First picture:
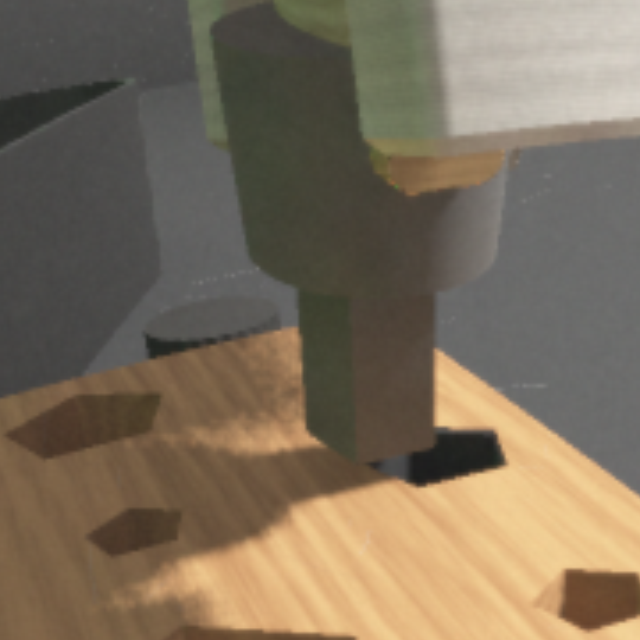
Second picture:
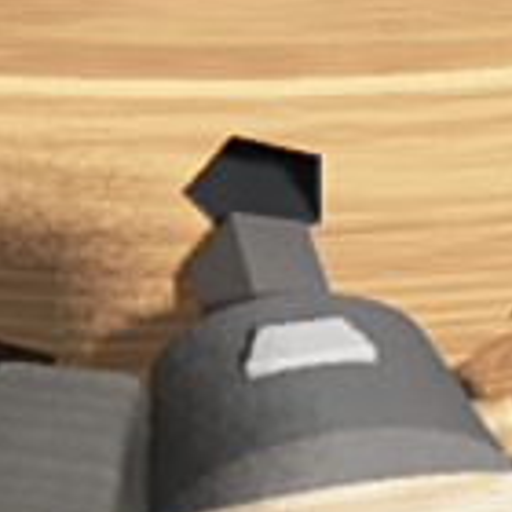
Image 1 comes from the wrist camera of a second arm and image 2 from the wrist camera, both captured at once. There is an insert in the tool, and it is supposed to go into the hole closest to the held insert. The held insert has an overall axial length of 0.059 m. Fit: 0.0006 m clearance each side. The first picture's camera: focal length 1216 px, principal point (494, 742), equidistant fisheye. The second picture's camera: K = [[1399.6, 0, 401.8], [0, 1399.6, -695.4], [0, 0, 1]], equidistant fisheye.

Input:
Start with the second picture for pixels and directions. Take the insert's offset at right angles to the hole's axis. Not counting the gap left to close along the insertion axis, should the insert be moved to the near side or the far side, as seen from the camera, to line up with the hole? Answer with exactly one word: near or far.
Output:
near
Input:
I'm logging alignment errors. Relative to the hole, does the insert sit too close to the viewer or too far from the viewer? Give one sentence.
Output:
It sits too far from the viewer.
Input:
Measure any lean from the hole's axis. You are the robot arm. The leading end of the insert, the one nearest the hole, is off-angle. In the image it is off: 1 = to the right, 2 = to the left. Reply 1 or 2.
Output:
2
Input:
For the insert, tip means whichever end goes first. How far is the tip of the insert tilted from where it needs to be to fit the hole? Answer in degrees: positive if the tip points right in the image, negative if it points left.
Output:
-8°
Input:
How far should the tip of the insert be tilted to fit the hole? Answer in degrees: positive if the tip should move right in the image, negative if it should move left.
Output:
+8°
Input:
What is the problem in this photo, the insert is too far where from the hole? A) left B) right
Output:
A
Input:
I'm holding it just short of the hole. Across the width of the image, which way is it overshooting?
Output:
To the left.
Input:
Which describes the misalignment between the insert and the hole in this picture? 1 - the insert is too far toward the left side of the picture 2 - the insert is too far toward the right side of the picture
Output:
1
